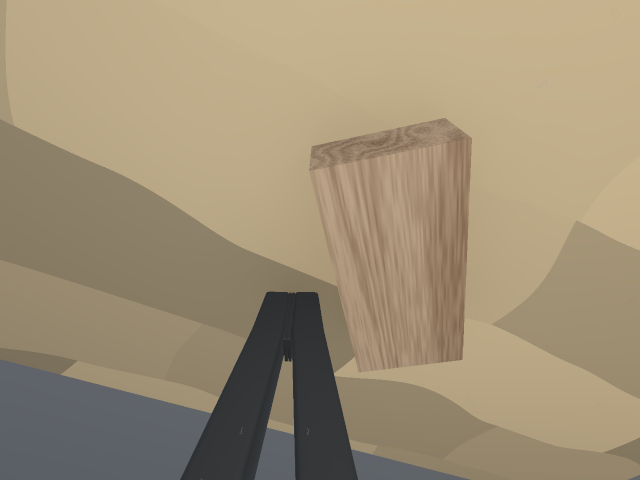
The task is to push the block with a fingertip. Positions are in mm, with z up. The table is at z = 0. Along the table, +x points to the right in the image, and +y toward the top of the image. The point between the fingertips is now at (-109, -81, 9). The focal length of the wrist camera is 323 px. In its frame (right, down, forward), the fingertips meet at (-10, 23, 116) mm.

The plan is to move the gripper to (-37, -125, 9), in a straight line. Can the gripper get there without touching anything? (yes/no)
no
